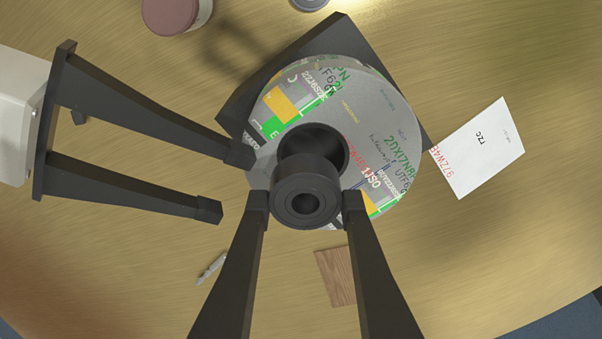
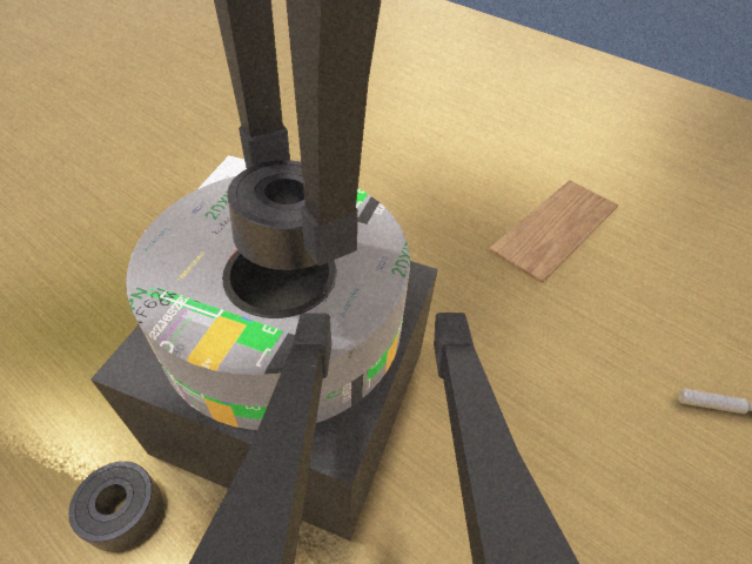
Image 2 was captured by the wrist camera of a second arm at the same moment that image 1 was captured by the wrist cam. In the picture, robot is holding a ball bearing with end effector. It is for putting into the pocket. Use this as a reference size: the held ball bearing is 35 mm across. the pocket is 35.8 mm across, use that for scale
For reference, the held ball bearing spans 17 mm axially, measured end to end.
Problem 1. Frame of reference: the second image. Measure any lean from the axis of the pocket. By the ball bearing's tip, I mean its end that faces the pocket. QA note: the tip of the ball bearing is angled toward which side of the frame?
Left
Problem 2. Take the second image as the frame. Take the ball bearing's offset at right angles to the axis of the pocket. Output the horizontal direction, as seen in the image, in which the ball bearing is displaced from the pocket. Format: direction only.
right
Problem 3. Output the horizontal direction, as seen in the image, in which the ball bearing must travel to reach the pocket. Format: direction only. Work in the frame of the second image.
left
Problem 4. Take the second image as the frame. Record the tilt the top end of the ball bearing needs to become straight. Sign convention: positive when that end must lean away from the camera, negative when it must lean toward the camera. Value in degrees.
-2°
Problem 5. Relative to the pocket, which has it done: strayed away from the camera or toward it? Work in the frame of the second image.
toward
